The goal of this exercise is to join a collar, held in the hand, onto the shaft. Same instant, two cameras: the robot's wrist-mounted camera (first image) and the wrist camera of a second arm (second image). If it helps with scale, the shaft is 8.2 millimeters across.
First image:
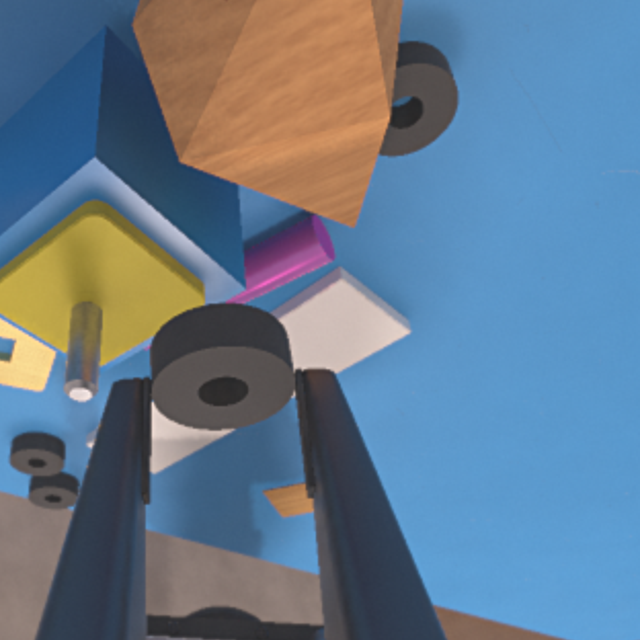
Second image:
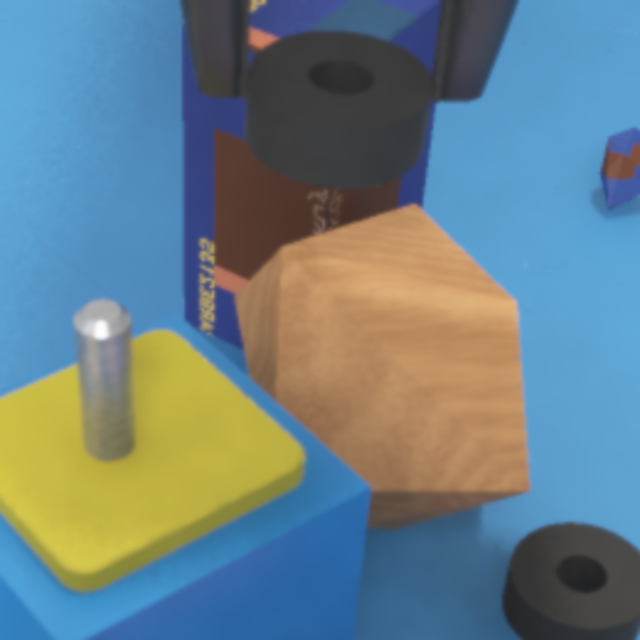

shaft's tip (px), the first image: (80, 394)
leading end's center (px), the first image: (219, 349)
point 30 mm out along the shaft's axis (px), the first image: (71, 509)
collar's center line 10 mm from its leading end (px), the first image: (223, 391)
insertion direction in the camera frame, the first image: [-0.01, -0.85, 0.52]
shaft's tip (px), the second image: (101, 311)
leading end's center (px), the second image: (333, 138)
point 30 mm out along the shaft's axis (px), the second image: (90, 122)
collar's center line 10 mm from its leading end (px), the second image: (341, 77)
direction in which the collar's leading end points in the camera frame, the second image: [-0.05, 0.66, 0.75]
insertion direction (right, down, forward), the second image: [-0.01, 0.66, 0.75]
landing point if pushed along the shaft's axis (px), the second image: (329, 200)
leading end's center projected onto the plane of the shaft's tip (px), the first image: (217, 306)
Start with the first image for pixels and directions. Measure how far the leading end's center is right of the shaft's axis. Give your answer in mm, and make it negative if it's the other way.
29
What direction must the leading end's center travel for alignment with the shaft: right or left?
left
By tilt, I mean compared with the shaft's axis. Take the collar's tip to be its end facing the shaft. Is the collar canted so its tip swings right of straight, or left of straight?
Left
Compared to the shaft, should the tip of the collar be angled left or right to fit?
Right.
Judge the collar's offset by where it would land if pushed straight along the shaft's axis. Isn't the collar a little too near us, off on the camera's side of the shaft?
Yes
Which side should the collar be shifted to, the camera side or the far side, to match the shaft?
The far side, 32 mm.
